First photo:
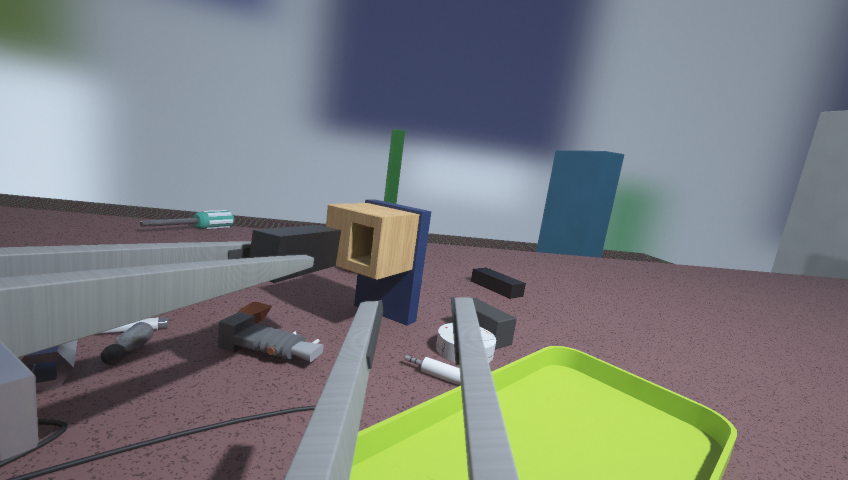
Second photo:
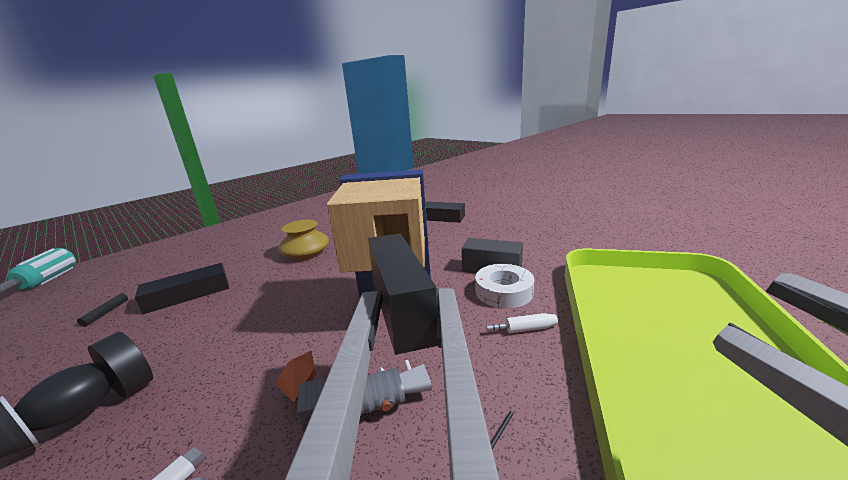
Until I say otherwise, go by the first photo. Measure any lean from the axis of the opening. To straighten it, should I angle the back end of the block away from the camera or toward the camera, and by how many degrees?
Away from the camera, 16 degrees
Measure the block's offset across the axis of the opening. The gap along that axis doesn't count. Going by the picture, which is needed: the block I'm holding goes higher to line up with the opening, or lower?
lower
